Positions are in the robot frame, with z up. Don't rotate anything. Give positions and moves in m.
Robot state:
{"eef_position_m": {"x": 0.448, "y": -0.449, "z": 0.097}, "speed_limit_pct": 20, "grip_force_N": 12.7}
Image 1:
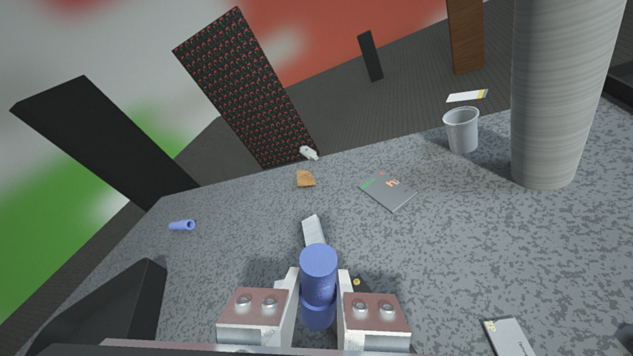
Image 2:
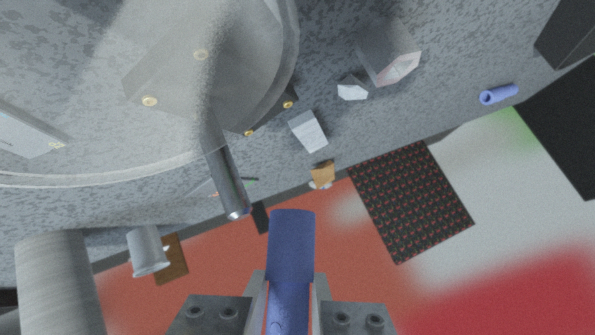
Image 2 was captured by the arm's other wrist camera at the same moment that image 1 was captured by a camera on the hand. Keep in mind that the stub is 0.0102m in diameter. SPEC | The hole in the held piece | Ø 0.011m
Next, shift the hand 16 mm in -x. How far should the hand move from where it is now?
{"x": -0.016, "y": 0.000, "z": 0.000}
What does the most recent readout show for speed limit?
20%
